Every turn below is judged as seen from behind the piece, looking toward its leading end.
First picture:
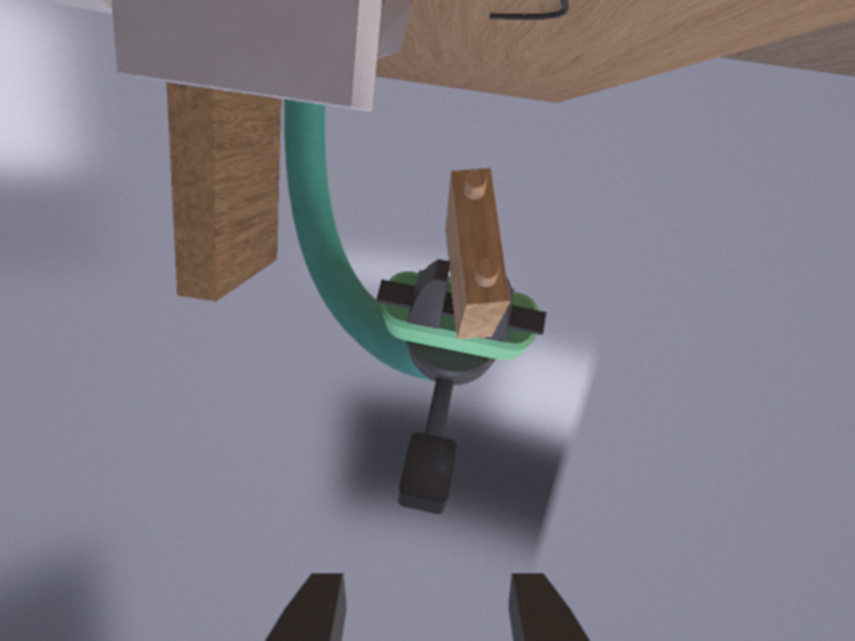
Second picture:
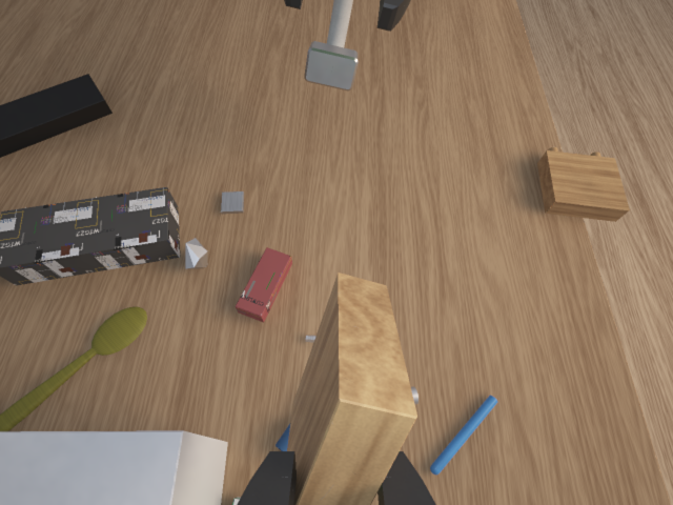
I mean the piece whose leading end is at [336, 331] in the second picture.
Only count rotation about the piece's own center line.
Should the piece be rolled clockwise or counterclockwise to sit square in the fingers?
Counterclockwise
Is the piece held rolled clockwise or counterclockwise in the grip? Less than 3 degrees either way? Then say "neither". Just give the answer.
Clockwise
